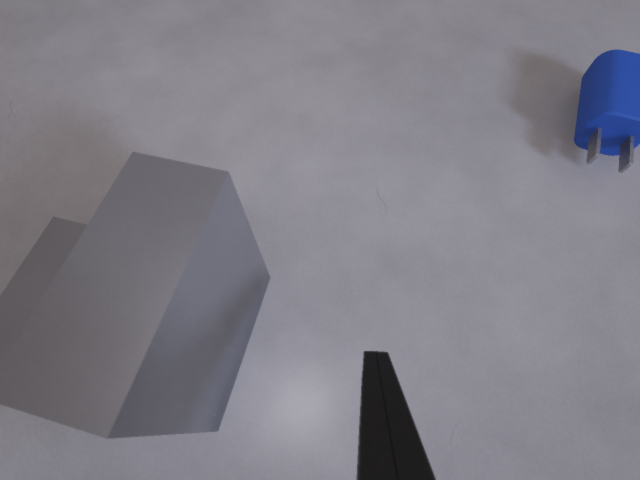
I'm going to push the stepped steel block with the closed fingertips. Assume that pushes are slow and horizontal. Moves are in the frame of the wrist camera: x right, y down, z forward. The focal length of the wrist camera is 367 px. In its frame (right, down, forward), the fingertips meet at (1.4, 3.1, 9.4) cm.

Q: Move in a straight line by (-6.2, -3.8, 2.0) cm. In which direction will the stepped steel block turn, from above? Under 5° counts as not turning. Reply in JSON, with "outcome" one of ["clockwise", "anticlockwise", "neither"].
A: {"outcome": "anticlockwise"}

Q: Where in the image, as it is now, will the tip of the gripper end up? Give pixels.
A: (165, 217)

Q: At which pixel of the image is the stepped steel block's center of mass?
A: (152, 311)

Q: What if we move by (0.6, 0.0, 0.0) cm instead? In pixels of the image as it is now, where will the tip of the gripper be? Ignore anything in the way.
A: (398, 362)
